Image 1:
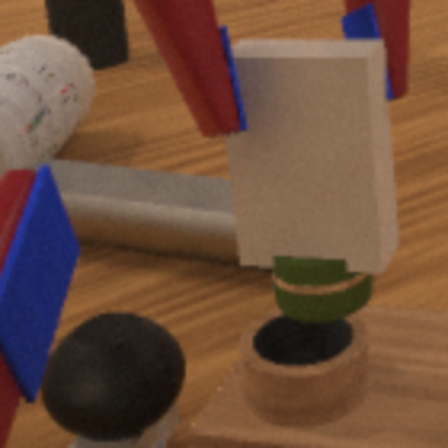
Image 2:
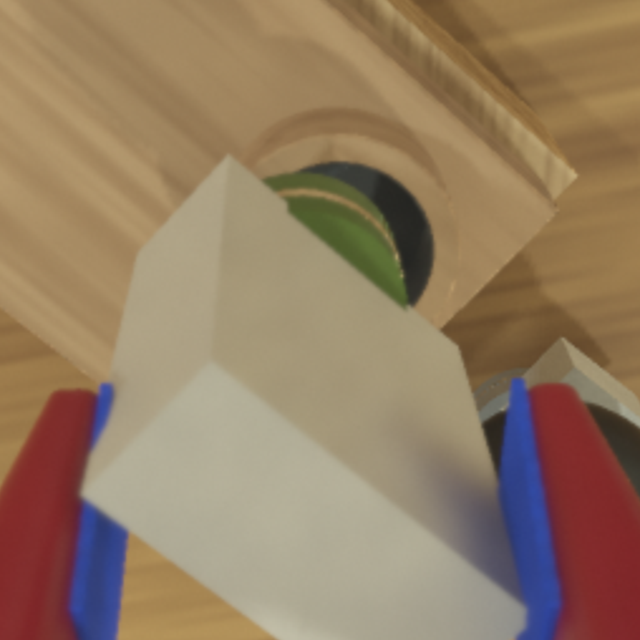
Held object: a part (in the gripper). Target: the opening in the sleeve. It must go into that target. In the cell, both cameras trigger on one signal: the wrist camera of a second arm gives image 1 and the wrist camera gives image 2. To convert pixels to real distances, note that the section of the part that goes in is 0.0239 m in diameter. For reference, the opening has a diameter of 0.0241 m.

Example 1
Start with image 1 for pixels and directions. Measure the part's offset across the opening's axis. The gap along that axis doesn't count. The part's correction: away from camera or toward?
Away from the camera.

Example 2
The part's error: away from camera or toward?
Toward the camera.

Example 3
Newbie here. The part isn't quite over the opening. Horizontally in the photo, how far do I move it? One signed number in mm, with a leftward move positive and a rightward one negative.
+5.9 mm

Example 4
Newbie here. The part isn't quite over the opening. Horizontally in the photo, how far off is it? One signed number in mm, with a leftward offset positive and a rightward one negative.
-5.9 mm

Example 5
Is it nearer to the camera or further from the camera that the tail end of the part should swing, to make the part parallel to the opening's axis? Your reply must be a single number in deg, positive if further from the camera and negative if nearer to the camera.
-1
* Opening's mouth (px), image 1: (303, 337)
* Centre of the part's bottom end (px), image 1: (324, 297)
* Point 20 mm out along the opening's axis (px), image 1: (297, 264)
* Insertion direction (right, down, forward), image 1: [0.04, 0.96, 0.29]
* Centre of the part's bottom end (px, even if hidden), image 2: (298, 262)
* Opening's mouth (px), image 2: (337, 254)
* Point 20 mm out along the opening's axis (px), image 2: (343, 313)
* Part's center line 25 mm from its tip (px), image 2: (302, 351)
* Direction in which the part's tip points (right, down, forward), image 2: [-0.02, -0.36, 0.93]
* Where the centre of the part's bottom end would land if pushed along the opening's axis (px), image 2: (297, 233)
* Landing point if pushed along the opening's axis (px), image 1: (327, 336)

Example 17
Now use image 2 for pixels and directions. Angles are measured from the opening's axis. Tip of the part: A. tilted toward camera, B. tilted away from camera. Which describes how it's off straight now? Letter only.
A

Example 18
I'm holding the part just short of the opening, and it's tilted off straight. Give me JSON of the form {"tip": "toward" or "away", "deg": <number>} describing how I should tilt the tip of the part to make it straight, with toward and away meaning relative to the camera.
{"tip": "away", "deg": 2}

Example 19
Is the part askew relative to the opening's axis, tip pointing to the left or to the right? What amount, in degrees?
1° left
